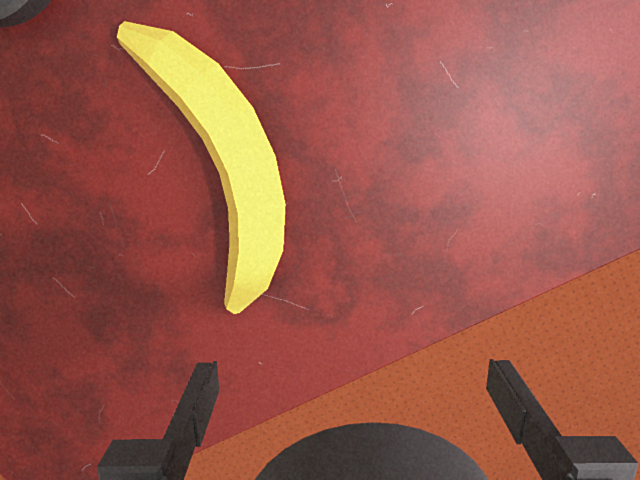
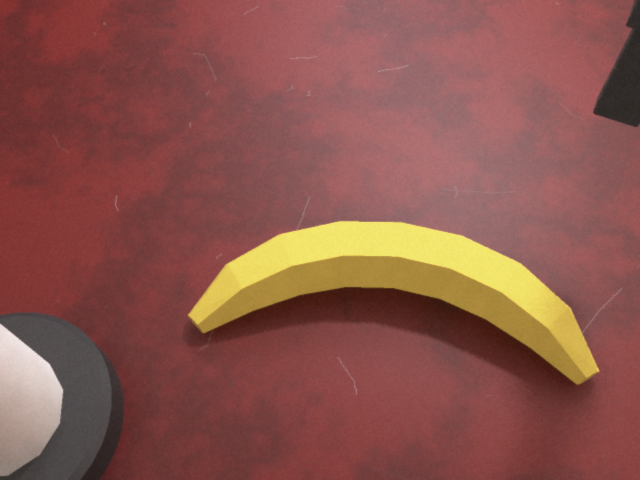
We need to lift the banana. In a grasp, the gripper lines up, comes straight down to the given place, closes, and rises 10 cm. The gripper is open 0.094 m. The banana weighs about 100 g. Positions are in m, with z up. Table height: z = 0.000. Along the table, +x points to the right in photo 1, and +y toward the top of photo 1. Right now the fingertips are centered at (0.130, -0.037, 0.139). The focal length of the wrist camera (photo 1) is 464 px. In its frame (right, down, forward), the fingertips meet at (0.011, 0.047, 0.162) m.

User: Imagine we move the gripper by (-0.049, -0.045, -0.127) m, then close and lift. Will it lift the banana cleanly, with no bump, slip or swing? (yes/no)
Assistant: no
